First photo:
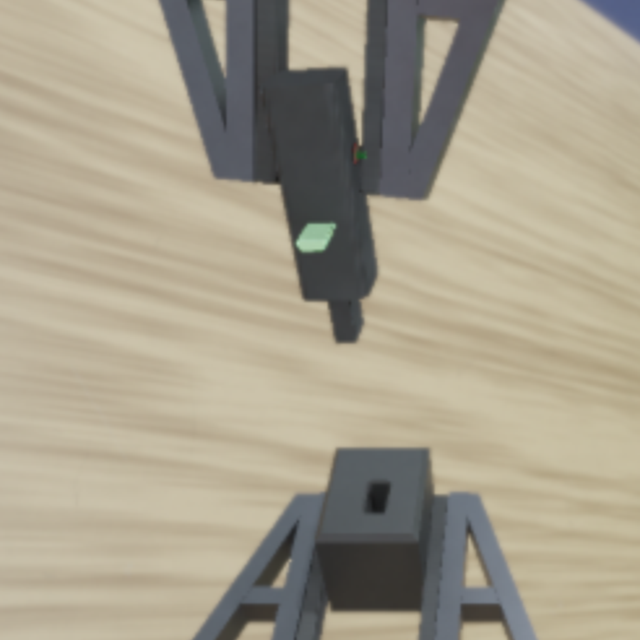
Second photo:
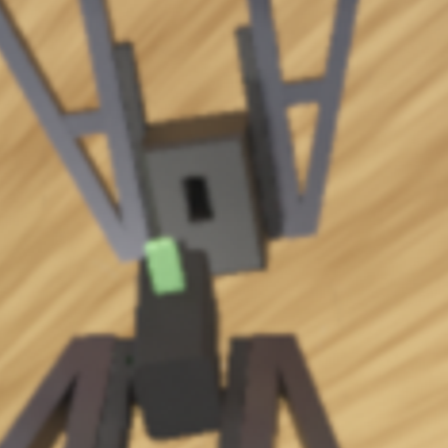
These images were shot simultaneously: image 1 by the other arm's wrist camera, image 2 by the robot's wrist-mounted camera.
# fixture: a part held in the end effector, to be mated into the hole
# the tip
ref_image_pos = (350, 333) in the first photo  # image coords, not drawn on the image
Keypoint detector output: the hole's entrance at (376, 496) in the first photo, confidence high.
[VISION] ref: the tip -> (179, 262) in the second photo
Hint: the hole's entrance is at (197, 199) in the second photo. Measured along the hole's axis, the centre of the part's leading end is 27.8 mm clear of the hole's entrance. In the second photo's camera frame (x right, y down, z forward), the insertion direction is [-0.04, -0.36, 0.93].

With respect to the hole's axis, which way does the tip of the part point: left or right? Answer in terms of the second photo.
left

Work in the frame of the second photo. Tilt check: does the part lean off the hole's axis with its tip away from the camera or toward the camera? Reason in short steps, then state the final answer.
If it were straight, the part would be seen about 19° from end-on
It's seen about 28° from end-on
Its rear end leans 28 - 19 = 9° away from the camera, so its tip points toward the camera
Final answer: toward

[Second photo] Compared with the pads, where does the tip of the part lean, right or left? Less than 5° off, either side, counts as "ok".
left

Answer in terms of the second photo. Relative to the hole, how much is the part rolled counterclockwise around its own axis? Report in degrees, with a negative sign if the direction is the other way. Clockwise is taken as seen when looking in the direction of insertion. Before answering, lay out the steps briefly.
Across its tip, its midline runs from (167, 264) to (190, 260)
Matched to the hole, that would run from (167, 264) to (190, 260)
So it's rolled about 0°
Final answer: 0

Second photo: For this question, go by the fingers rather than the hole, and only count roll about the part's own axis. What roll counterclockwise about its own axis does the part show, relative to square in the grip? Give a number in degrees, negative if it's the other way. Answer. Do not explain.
6

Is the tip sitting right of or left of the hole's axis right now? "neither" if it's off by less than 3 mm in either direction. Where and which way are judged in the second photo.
neither
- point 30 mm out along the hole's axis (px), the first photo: (346, 318)
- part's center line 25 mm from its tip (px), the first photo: (312, 120)
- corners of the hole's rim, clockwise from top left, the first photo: (368, 482), (389, 482), (384, 512), (363, 512)
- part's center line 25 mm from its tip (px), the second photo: (178, 376)
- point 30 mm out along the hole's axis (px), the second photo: (178, 268)
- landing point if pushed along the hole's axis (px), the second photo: (197, 198)
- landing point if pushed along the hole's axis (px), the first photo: (377, 497)
